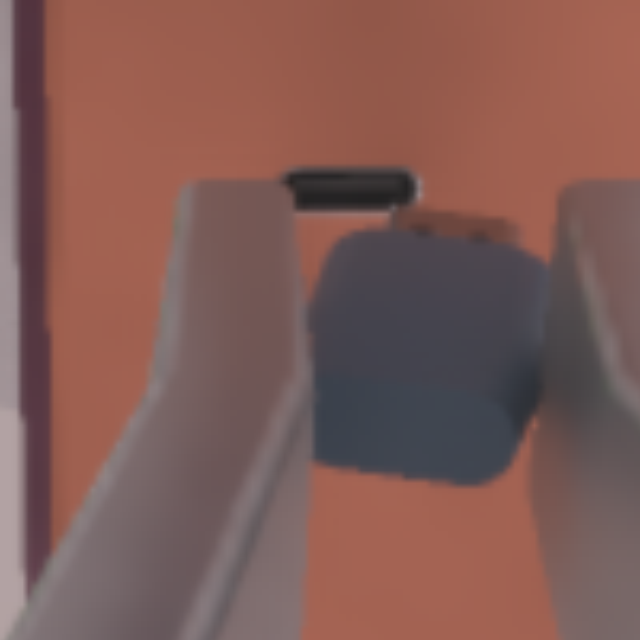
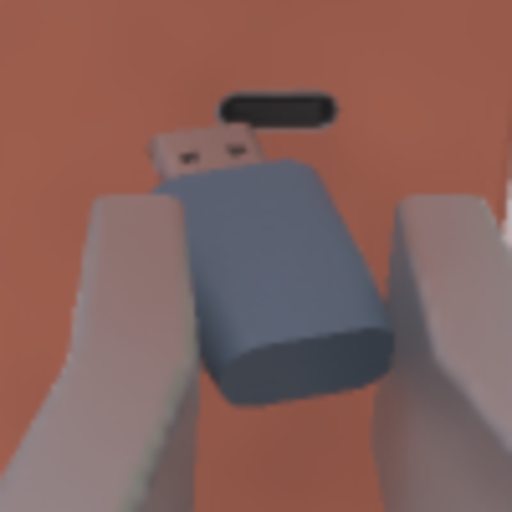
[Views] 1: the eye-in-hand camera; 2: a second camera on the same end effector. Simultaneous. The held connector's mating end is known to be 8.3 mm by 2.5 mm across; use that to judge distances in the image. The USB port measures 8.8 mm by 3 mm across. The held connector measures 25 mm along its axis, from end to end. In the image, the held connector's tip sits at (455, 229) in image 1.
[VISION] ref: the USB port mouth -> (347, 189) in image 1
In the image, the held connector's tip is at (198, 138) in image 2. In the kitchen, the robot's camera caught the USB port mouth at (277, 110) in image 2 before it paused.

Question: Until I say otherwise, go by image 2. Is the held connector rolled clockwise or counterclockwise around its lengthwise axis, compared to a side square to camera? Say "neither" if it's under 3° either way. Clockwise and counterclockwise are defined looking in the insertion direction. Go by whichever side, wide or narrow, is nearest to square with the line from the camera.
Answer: clockwise
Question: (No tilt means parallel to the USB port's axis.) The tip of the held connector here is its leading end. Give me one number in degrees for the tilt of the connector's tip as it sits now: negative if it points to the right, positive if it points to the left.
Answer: +12°
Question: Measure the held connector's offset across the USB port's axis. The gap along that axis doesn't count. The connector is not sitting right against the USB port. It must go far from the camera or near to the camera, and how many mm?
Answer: Far from the camera, by 1 mm.
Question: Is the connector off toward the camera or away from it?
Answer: toward
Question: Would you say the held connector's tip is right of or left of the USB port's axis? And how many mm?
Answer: left, 6 mm
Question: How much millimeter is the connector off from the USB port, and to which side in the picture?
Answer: 6 mm to the left
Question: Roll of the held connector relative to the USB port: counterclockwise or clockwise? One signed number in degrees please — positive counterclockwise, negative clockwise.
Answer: 0
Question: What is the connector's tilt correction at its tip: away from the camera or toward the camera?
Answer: The tip needs 10° away from the camera.
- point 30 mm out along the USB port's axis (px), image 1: (392, 500)
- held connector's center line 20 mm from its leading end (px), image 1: (410, 388)
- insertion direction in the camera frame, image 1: [0.00, -0.53, 0.85]
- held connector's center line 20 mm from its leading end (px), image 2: (287, 321)
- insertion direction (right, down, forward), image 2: [0.00, -0.53, 0.85]
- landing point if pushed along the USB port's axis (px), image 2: (194, 109)
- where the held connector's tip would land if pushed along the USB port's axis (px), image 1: (448, 191)
